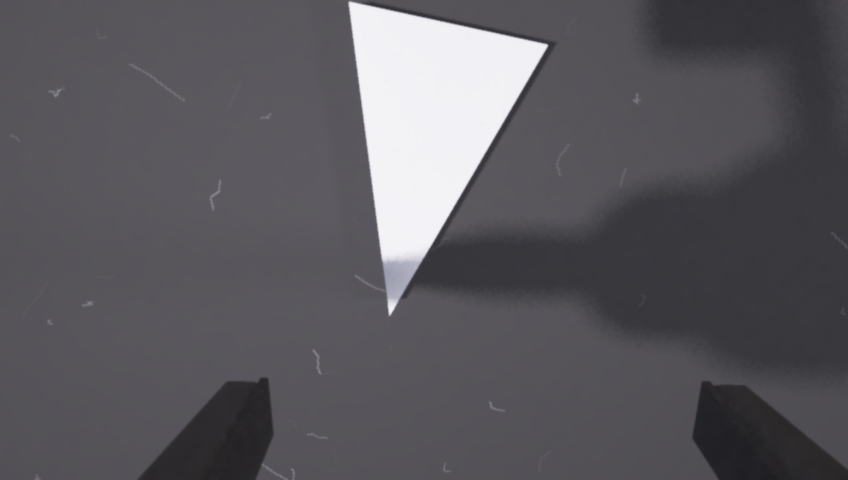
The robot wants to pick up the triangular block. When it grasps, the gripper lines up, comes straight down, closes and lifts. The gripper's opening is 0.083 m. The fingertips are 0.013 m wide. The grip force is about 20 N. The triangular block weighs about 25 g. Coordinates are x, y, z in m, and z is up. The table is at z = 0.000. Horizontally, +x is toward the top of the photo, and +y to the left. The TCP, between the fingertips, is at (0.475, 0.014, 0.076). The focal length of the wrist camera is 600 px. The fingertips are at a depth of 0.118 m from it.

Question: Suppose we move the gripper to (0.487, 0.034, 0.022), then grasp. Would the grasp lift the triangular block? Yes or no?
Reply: No

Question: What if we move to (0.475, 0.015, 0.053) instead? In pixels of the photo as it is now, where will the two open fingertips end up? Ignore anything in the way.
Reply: (292, 349) and (650, 351)

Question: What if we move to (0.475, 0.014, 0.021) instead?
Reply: (321, 293) and (615, 294)

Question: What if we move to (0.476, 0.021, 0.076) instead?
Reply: (235, 399) and (660, 402)
